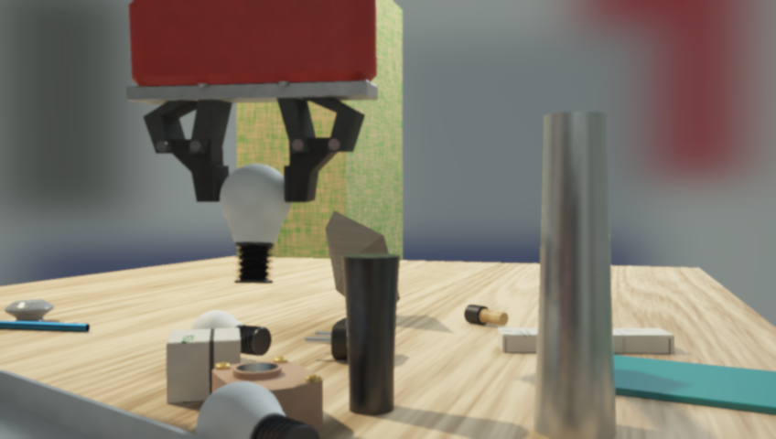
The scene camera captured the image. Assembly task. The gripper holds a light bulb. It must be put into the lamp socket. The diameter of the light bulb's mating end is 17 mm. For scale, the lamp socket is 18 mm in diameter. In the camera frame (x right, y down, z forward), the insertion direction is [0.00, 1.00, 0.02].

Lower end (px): x=253, y=283
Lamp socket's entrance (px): x=257, y=367
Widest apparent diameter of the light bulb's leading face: 37 px
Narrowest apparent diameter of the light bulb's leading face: 0 px
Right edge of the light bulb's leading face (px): x=272, y=283
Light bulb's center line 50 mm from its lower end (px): x=257, y=165
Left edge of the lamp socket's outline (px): x=235, y=368
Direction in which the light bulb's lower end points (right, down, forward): [-0.01, 0.99, -0.10]
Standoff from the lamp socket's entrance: 36 mm
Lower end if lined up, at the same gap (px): x=257, y=282
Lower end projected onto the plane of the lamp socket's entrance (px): x=254, y=369
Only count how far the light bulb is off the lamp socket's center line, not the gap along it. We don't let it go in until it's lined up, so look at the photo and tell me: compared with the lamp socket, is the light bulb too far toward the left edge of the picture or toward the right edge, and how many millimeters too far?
Toward the left edge, 1 mm
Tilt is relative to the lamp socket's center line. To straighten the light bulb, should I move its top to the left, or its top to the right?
Top to the left
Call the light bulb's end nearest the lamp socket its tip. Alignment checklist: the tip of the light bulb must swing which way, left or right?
right
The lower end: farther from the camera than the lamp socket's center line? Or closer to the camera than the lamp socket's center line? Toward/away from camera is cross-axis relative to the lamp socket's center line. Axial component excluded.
Closer
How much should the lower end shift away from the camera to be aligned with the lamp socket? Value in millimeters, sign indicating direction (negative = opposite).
+4
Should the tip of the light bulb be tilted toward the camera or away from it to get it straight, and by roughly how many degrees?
Away from the camera, 7°
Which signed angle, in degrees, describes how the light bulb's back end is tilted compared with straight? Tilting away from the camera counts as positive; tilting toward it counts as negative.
+7°
